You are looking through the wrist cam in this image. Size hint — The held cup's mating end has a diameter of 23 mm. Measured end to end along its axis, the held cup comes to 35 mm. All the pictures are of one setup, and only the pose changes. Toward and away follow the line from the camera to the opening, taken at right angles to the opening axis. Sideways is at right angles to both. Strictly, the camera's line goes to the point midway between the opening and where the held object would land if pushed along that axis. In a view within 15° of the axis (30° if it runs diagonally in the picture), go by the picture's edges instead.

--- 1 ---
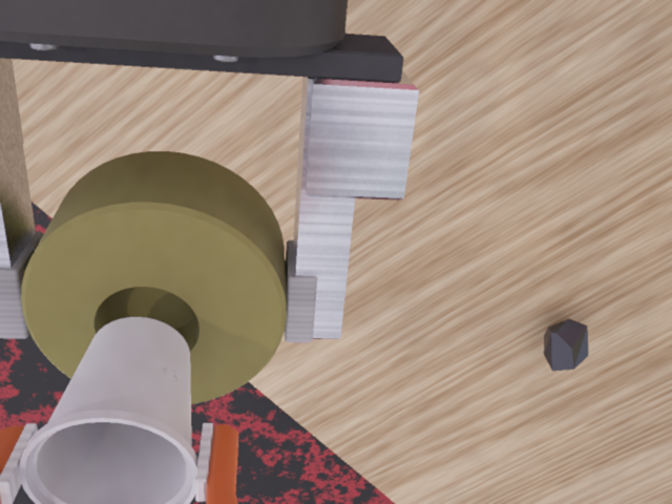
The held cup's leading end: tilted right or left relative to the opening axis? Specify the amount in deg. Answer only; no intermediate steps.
0°
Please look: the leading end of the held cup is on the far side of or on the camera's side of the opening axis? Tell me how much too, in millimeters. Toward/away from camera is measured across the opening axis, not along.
0.0 mm
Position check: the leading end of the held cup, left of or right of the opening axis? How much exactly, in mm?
0.0 mm
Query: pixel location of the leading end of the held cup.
(140, 354)

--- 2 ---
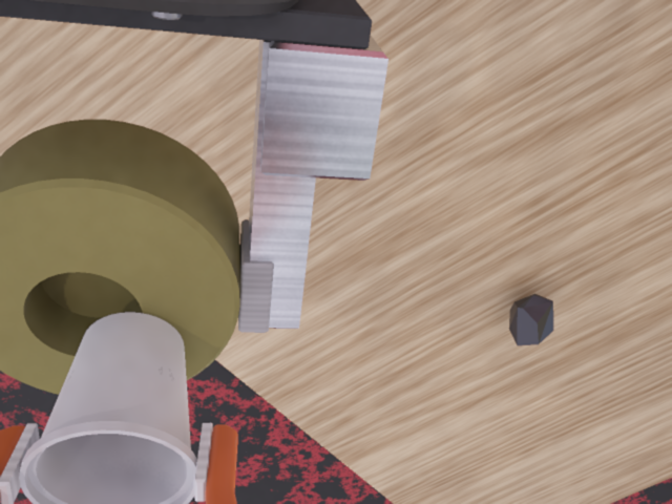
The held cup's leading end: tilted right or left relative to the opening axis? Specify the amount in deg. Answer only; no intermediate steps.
1° left
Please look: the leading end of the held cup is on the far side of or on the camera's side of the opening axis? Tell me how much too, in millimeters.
6.1 mm to the far side
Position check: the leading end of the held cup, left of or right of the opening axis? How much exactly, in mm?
12.2 mm right
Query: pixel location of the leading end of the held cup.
(134, 347)

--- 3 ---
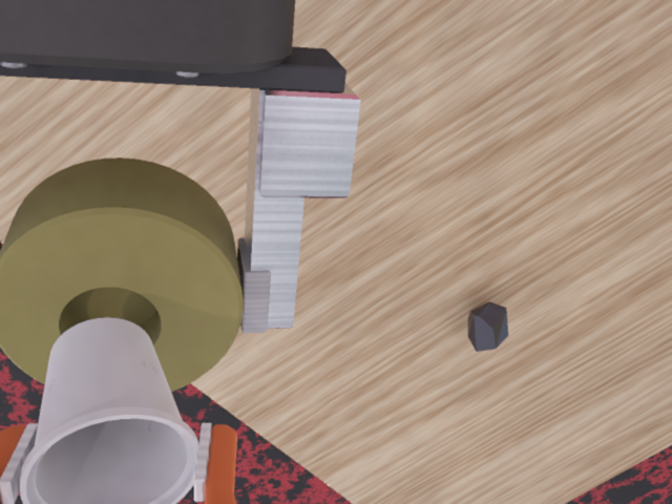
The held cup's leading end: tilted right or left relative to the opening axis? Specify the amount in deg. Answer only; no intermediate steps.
8° left
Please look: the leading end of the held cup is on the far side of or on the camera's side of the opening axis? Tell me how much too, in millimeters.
6.5 mm to the camera's side
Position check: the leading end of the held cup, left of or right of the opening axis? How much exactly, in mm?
1.1 mm left
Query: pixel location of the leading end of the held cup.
(102, 356)

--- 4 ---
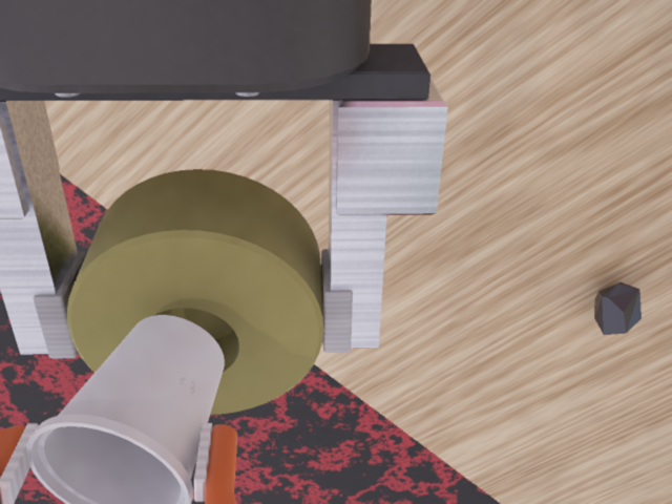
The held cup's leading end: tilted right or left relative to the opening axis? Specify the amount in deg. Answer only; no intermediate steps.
14° right
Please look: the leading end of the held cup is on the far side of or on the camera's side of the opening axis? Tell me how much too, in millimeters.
8.0 mm to the camera's side
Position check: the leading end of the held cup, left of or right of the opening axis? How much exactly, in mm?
2.4 mm left
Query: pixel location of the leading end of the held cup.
(177, 351)

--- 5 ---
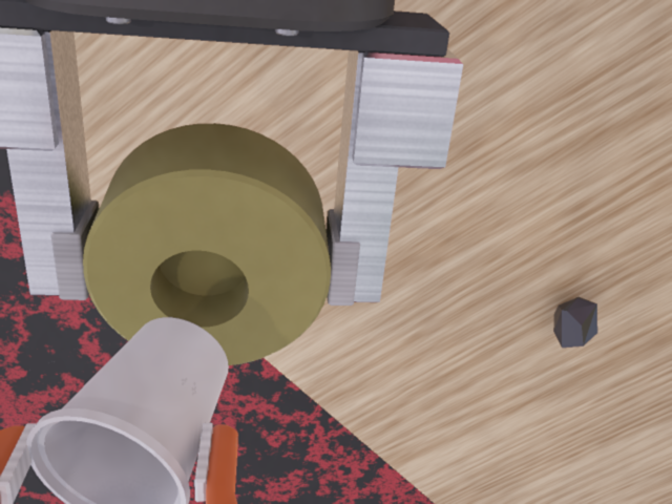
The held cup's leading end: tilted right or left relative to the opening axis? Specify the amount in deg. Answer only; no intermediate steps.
18° right
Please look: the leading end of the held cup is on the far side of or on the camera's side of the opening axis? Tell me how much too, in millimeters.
1.8 mm to the far side
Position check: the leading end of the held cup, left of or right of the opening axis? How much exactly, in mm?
1.8 mm left
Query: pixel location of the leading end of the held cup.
(182, 355)

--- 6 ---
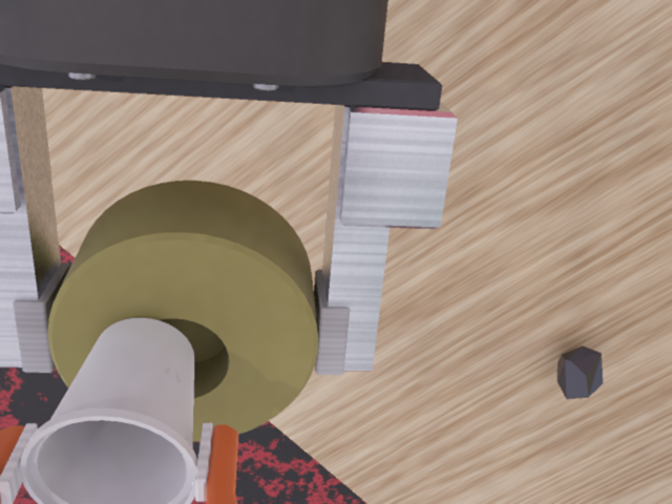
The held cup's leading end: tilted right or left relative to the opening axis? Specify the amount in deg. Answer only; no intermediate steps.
1° right
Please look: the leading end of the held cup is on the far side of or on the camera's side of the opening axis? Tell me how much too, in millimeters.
1.4 mm to the camera's side
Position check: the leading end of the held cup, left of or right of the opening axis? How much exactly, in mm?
7.3 mm left
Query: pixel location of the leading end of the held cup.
(145, 356)

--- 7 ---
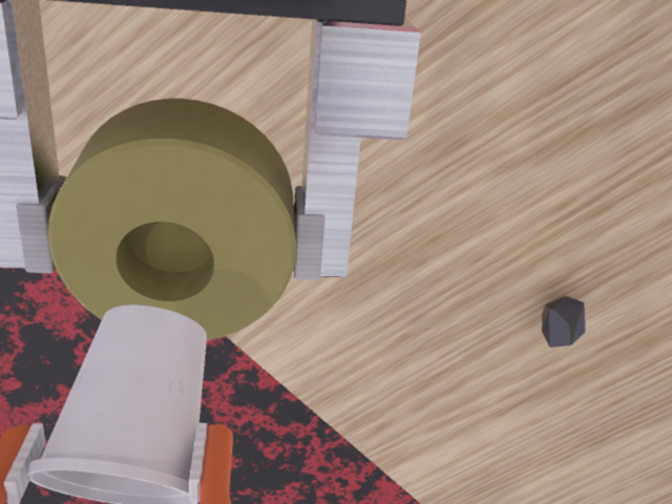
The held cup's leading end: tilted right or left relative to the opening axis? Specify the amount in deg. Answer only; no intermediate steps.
1° right
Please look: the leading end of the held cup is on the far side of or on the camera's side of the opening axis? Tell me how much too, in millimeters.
3.2 mm to the camera's side
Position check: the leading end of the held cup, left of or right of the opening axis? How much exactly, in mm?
1.2 mm right
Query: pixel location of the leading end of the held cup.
(155, 328)
